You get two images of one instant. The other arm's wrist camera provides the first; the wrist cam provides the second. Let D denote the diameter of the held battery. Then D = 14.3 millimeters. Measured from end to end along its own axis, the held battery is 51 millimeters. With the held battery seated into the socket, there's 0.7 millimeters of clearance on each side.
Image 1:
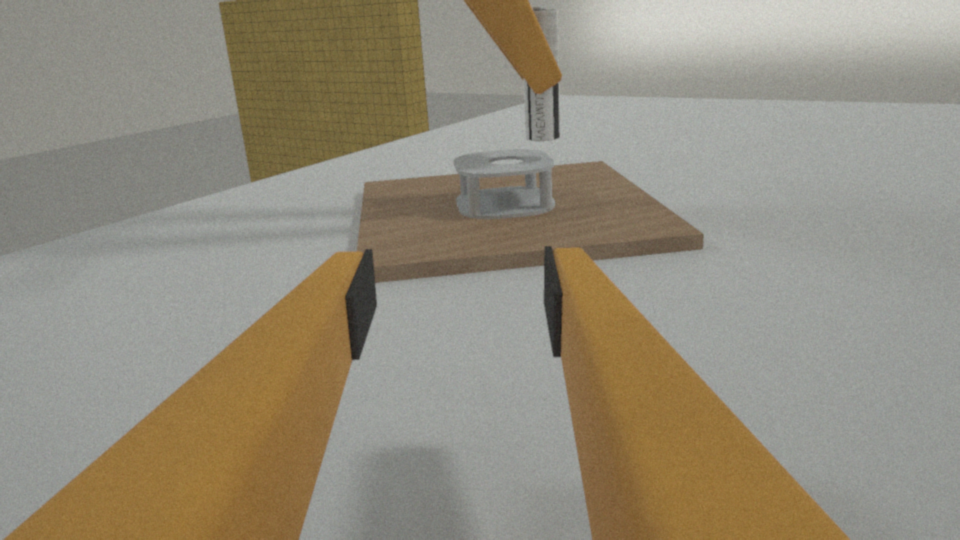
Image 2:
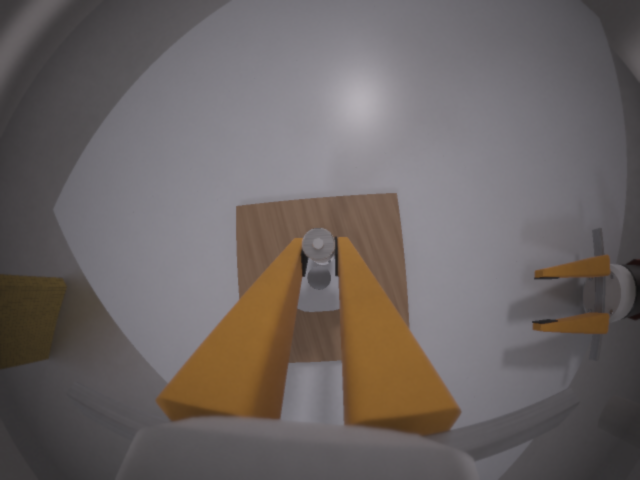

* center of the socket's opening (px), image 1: (506, 160)
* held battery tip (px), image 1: (543, 138)
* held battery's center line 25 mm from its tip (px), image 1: (541, 76)
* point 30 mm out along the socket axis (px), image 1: (503, 87)
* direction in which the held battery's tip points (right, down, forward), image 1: [0.06, 0.93, 0.36]
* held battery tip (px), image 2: (323, 253)
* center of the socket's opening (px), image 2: (319, 277)
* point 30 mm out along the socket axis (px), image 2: (316, 278)
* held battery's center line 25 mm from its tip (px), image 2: (321, 249)
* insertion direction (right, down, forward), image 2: [0.02, 0.12, 0.99]
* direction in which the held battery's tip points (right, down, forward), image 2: [0.02, 0.12, 0.99]
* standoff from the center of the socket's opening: 8.7 mm
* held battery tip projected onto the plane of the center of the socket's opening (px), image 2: (323, 254)
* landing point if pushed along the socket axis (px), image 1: (543, 158)
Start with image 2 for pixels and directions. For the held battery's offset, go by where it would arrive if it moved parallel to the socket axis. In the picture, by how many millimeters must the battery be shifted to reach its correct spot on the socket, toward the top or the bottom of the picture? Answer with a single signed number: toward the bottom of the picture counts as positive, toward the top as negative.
+15.2 mm
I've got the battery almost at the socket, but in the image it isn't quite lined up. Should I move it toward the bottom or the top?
bottom
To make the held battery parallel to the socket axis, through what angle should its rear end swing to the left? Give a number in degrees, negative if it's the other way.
0.0
